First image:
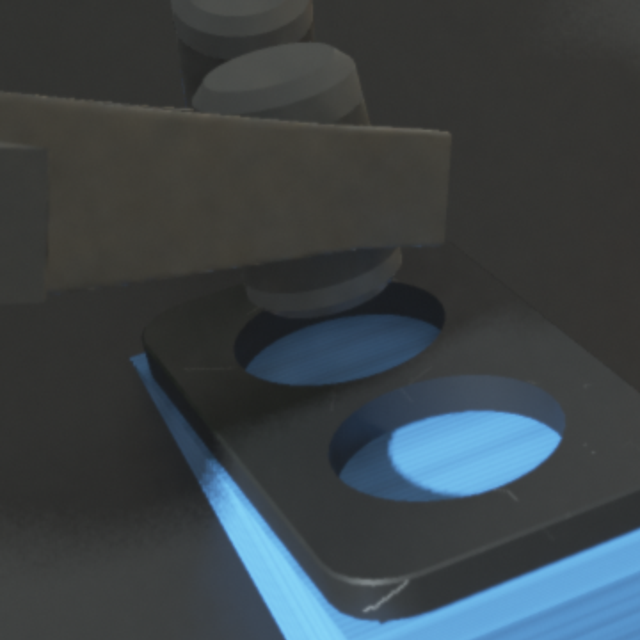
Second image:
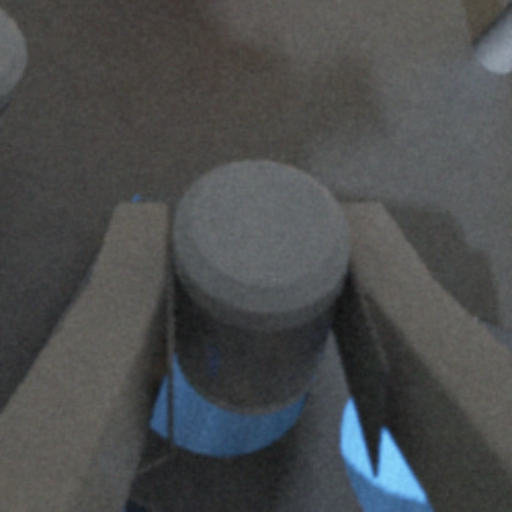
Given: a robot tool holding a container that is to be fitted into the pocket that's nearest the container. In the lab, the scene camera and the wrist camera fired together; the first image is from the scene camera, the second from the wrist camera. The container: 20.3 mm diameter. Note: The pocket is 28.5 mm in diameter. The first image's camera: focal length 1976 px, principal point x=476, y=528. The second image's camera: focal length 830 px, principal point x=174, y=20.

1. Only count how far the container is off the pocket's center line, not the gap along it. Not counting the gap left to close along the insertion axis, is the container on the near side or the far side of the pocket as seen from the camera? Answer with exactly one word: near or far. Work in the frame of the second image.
near

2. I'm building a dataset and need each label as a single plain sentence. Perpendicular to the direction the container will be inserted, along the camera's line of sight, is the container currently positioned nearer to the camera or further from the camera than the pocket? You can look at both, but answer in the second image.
It is positioned nearer to the camera.

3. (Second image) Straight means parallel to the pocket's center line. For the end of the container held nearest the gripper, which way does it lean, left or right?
left

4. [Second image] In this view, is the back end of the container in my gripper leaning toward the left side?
Yes

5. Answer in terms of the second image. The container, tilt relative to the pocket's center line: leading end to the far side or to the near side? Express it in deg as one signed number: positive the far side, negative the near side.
2

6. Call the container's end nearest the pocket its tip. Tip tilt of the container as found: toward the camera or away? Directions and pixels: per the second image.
As found, the tip is tilted 2° away from the camera.

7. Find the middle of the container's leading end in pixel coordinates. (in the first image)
x=328, y=289

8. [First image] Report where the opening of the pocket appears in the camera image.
x=339, y=330

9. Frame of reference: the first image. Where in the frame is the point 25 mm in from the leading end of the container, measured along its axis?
x=279, y=104

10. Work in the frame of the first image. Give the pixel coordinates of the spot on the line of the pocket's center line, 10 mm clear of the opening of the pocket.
x=325, y=262

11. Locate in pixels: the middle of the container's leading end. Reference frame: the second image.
x=246, y=346

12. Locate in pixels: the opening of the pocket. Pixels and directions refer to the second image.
x=216, y=352

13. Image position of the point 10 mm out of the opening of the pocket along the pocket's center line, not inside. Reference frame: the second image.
x=224, y=318

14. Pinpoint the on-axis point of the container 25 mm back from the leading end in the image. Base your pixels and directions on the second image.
x=259, y=244

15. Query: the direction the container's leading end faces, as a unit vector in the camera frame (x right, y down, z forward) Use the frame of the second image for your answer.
[0.00, 0.74, 0.67]

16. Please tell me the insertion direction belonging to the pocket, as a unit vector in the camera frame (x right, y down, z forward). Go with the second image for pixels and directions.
[-0.08, 0.74, 0.66]

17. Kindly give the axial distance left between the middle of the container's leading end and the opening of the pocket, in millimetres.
8.3 mm

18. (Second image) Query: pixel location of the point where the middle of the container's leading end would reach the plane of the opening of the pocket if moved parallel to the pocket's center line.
x=238, y=374

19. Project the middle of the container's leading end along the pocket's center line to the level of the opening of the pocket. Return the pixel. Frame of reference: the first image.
x=340, y=345
